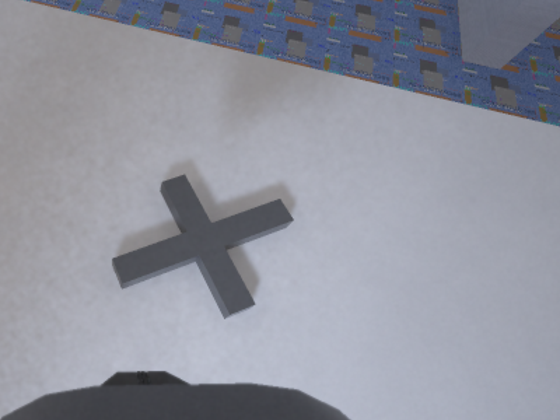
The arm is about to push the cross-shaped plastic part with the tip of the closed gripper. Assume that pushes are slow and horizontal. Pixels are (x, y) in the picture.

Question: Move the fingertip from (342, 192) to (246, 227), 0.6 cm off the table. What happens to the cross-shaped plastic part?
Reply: It slides along with almost no turn.
